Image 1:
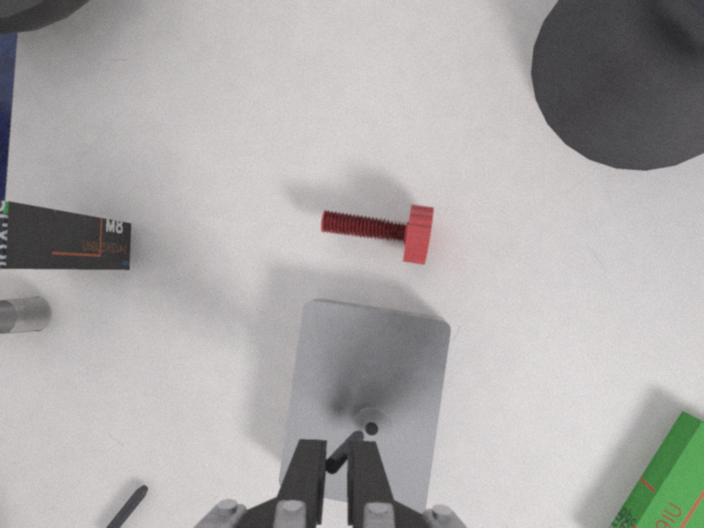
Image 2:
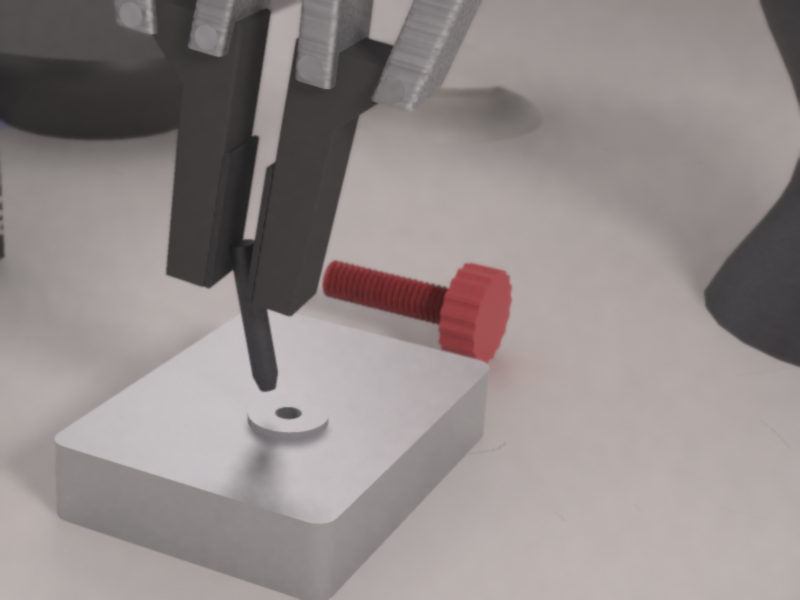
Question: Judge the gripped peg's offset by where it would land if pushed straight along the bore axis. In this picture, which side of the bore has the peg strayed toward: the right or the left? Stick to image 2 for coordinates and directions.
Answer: It has strayed toward the left.
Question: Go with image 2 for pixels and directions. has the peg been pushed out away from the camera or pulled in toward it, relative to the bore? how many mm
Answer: pushed out away from the camera, 1 mm
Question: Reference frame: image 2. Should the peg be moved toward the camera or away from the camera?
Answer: toward the camera
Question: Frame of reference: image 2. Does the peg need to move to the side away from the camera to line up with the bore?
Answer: No
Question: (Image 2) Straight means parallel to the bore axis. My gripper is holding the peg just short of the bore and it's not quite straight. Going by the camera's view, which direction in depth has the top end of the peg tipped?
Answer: Away from the camera
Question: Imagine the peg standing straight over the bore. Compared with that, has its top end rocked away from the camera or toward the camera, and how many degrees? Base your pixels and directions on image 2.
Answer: Away from the camera, 5 degrees.
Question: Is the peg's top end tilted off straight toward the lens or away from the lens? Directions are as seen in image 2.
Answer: Away from the lens, 5 degrees.
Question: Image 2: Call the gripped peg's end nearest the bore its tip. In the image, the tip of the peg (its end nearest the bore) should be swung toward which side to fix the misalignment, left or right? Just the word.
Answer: left
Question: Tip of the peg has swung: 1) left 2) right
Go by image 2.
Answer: 2
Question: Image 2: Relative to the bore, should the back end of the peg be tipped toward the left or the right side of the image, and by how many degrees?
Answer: Toward the right side, 11 degrees
